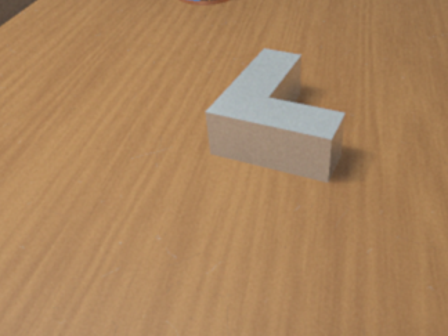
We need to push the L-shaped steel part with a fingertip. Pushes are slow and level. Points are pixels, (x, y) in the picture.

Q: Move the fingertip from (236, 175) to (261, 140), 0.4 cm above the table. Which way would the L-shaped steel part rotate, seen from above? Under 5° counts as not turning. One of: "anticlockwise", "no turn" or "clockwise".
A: no turn
